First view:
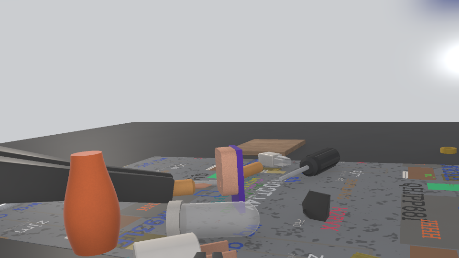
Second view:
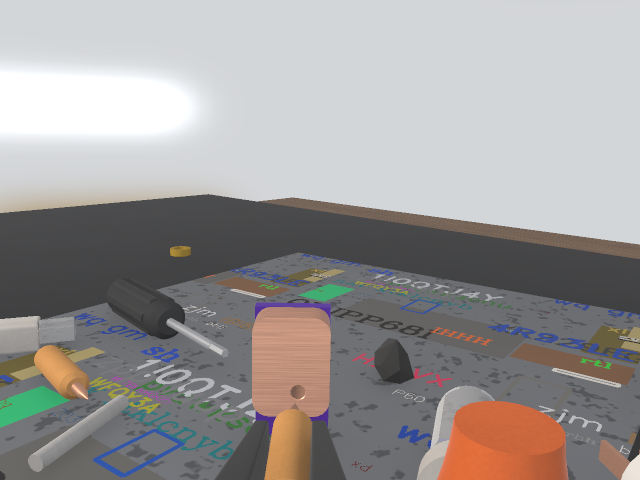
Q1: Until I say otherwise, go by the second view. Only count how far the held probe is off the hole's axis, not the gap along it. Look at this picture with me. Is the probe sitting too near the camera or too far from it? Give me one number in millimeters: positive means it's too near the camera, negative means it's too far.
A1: -1 mm
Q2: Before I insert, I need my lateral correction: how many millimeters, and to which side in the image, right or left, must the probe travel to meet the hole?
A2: 1 mm, right
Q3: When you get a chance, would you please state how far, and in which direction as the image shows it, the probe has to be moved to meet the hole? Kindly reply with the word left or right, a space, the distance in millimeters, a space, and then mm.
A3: right 1 mm
